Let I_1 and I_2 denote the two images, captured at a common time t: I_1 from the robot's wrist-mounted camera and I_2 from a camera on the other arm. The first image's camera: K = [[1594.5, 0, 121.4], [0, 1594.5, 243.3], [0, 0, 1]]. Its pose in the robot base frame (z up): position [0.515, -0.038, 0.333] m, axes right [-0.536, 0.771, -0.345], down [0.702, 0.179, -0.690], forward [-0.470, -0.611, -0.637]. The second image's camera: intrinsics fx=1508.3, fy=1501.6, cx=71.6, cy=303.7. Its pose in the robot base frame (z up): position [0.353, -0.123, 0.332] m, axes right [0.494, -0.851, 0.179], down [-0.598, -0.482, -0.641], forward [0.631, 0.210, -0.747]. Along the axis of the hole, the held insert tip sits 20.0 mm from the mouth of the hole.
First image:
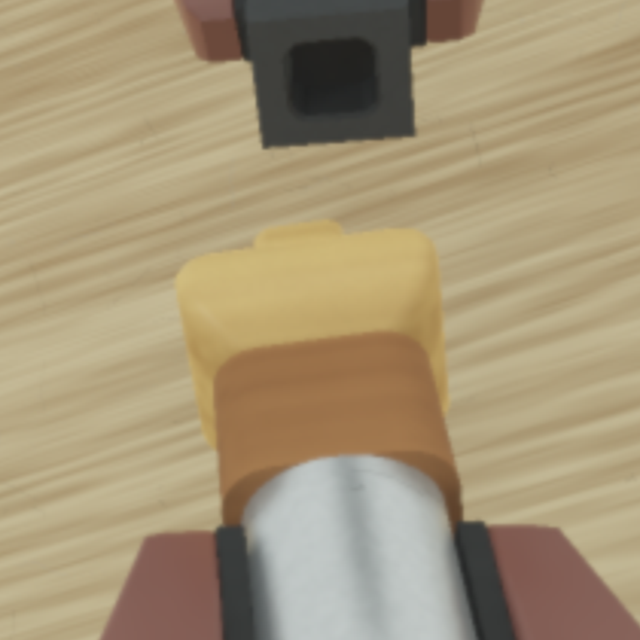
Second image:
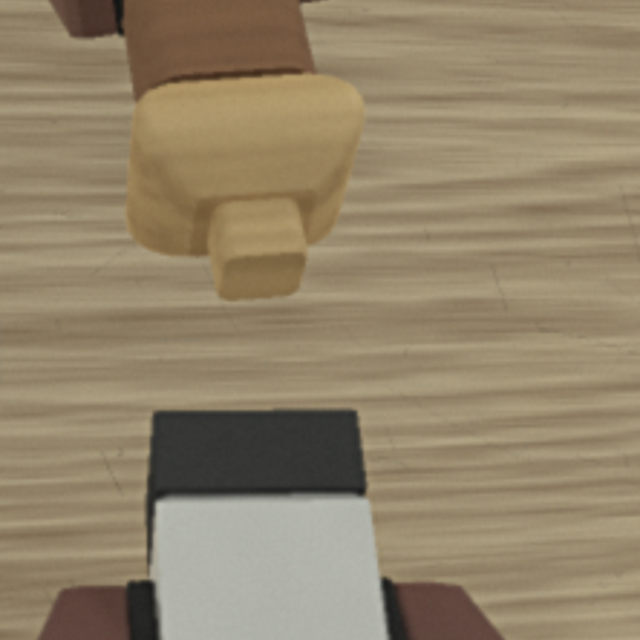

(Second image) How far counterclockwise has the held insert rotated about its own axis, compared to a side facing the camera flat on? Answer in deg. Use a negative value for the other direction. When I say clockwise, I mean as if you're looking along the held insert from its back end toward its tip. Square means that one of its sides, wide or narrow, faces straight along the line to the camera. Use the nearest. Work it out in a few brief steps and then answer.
Across its tip, its midline runs from [219, 280] to [305, 273]
Square to the camera, that would run from [219, 285] to [305, 268]
So it's rolled about 13° counterclockwise
Answer: +13

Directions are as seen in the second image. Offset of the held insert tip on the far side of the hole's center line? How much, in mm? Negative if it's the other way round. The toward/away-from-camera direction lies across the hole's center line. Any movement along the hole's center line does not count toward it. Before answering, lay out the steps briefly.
The second image: tip at [262, 277], hole at [245, 455]
The first image: tip at [301, 257], hole at [332, 80]
Let g be the gap along the axis, d the offset away from the second image's camera, and s the offset to the right in the second image
s ≈ 2.6 mm
In the second image it looks 15.1 mm out along the axis: 0.88 g - 0.47 d + 0.01 s = 15.1
In the first image it looks 14.9 mm out along the axis: 0.53 g + 0.85 d - 0.08 s = 14.9
Solving: g = 20.0 mm, d = 5.3 mm
Answer: +5.3

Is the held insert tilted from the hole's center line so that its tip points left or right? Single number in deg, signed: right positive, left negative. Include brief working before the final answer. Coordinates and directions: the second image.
Tip at [262, 277]
30 mm back along its center line: [209, 17]
If it were straight, that would be at [237, 24]
The difference has a component of 27.3 px left
At about 10.45 px/mm, that's 27.3 / 10.45 = 2.6 mm
Its back end leans asin(2.6 / 30) = 5° that way, so its tip points right
Answer: +5

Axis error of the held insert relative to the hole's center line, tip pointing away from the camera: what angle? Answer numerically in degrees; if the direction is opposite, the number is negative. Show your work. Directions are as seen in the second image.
Tip at [262, 277]
30 mm back along its center line: [209, 17]
If it were straight, that would be at [237, 24]
The difference has a component of 11.7 px closer to the camera
At about 7.36 px/mm, that's 11.7 / 7.36 = 1.6 mm
Its back end leans asin(1.6 / 30) = 3° that way, so its tip points farther from the camera
Answer: +3
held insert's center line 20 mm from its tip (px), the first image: [325, 411]
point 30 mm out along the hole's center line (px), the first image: [338, 284]
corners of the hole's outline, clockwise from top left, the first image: [285, 47], [372, 39], [378, 112], [293, 119]
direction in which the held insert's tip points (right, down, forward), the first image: [0.00, -0.57, 0.82]
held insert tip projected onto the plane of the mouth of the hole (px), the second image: [282, 485]
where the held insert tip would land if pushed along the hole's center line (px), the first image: [301, 127]

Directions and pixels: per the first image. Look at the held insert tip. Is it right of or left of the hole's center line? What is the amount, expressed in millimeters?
3.0 mm left

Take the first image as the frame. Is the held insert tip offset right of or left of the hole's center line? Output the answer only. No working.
left

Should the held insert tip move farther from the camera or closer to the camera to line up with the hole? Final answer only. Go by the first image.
closer

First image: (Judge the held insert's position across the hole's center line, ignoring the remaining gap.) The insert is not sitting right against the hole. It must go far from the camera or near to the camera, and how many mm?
Near to the camera, by 5.1 mm.
